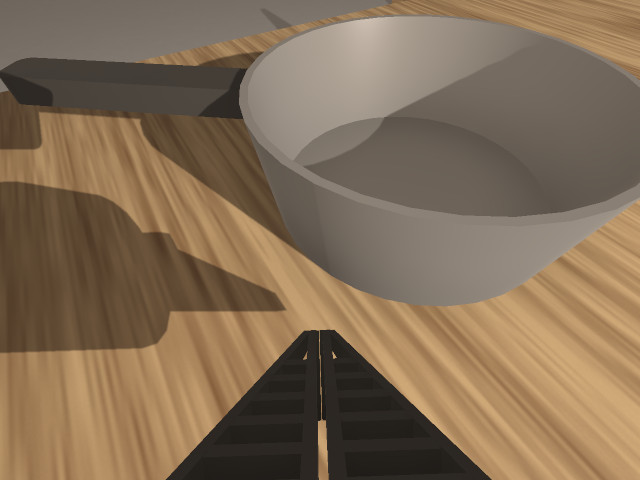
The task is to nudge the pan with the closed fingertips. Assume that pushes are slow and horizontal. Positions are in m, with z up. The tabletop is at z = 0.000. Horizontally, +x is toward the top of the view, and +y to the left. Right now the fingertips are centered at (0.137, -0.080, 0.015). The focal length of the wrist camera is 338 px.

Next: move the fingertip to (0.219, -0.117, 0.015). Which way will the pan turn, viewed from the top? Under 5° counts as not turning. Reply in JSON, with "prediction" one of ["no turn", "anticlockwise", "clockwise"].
{"prediction": "no turn"}
